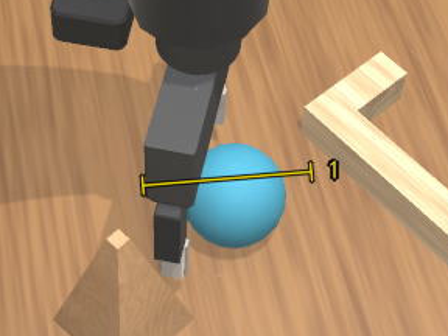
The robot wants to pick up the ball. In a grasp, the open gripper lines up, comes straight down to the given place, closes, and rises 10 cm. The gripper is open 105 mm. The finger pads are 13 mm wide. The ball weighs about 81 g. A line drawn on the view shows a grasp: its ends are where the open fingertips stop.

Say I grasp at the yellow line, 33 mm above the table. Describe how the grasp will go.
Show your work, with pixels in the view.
Open fingertips: (142, 185) and (311, 171)
Way in: clear.
The fingers overlap it by 30 mm from their tips.
Width at the pads: 62 mm
Once gripped, the pads press on it about 10° from head-on.
Weight: about 81 g
Center of mass: (233, 195), 12 mm horizontally from the middle of where it's gripped
The pads can hold that.
Answer: It's held firmly, and lifts cleanly.
